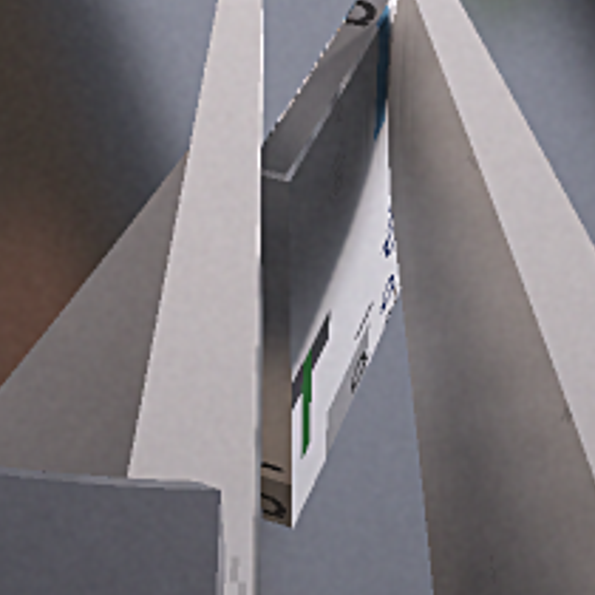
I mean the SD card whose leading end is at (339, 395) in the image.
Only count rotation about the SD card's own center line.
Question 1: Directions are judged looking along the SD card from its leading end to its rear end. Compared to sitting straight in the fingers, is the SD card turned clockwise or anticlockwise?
anticlockwise
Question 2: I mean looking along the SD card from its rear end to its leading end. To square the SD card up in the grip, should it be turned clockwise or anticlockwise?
anticlockwise
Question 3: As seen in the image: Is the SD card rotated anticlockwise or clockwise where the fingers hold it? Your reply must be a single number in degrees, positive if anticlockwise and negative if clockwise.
-22
